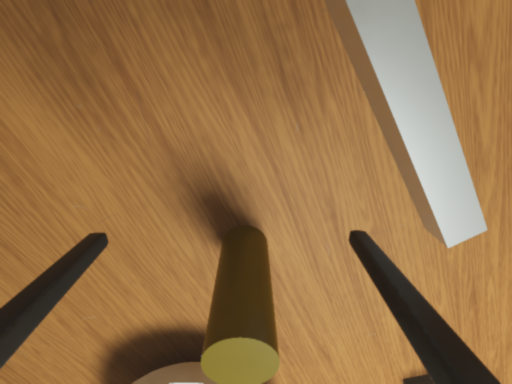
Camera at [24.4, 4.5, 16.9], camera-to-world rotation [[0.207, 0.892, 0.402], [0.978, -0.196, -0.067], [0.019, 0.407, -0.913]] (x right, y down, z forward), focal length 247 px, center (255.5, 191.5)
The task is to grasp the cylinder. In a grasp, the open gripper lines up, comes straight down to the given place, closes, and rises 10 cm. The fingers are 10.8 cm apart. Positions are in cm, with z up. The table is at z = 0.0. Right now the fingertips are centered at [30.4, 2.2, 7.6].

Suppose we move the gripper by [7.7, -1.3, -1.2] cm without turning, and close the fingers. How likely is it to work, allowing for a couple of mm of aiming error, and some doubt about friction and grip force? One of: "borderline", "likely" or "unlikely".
unlikely
